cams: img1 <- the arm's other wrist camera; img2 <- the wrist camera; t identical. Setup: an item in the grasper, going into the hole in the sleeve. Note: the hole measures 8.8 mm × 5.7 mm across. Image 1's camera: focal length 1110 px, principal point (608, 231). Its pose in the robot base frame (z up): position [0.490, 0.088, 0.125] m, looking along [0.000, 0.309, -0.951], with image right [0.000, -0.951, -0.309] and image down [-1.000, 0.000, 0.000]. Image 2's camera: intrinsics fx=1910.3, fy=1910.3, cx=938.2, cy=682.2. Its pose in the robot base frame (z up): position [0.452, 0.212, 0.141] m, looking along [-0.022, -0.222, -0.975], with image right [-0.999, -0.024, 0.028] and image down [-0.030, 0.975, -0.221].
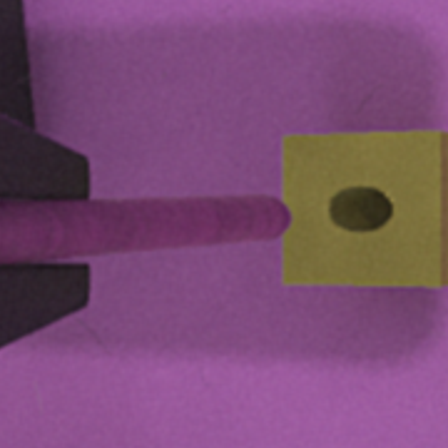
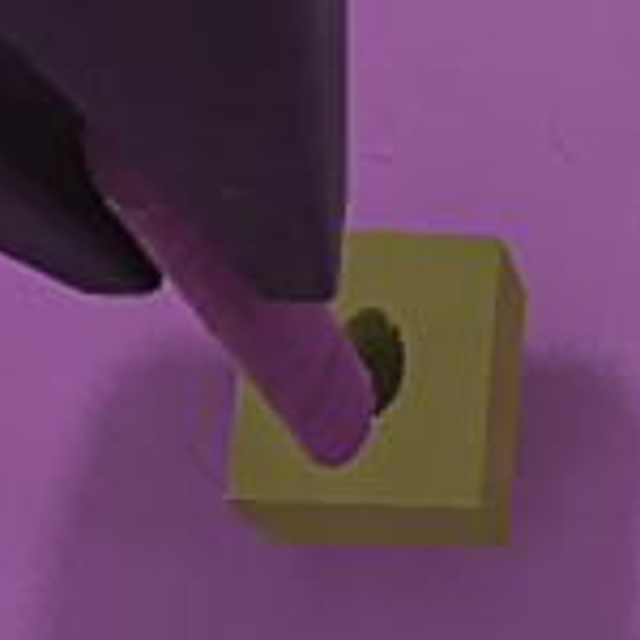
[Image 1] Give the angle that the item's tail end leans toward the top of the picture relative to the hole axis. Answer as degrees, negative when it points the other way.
-3

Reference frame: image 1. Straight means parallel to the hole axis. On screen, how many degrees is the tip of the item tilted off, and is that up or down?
3°, up

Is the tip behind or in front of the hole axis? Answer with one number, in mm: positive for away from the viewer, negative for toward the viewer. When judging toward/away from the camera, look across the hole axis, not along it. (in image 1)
7.2
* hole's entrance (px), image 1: (359, 209)
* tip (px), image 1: (260, 217)
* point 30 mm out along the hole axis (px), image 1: (195, 203)
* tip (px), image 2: (334, 409)
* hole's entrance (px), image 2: (365, 364)
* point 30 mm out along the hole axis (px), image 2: (231, 170)
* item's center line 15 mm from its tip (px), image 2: (277, 325)
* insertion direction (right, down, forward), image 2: [-0.03, 0.22, 0.97]
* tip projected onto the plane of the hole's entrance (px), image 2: (371, 456)
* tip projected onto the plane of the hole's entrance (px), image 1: (308, 218)
